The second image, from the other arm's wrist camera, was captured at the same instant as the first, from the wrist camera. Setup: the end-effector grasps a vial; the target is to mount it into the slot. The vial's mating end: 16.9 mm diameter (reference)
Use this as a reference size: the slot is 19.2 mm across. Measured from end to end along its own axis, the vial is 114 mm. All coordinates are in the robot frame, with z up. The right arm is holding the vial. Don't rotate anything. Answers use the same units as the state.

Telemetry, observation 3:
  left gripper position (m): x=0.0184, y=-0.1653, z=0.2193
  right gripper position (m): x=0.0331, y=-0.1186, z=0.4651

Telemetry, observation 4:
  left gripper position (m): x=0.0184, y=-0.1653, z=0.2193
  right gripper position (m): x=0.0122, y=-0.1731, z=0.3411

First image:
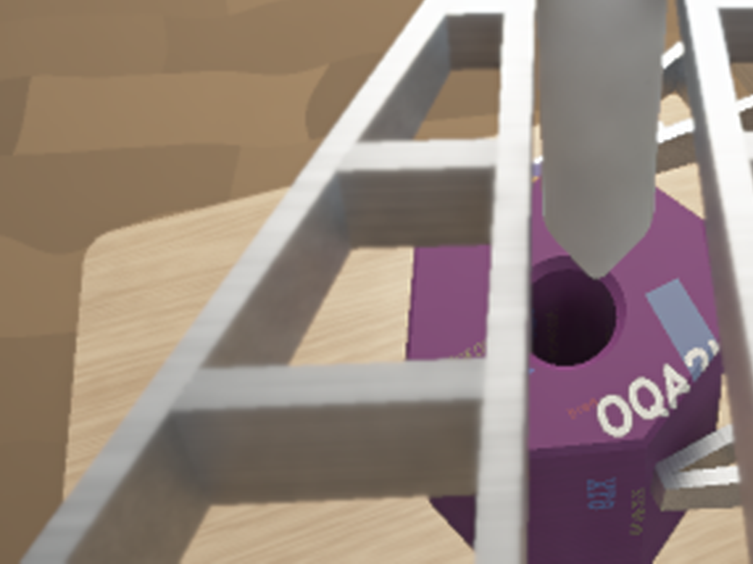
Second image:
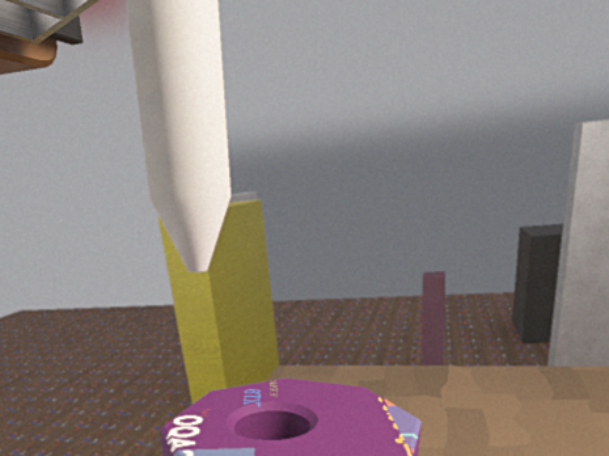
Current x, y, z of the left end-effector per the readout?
x=0.0184, y=-0.1653, z=0.2193
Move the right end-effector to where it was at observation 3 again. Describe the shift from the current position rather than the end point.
x=0.0209, y=0.0545, z=0.1240
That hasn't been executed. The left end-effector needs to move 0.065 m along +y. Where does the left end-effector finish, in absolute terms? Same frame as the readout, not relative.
x=0.0184, y=-0.1003, z=0.2193
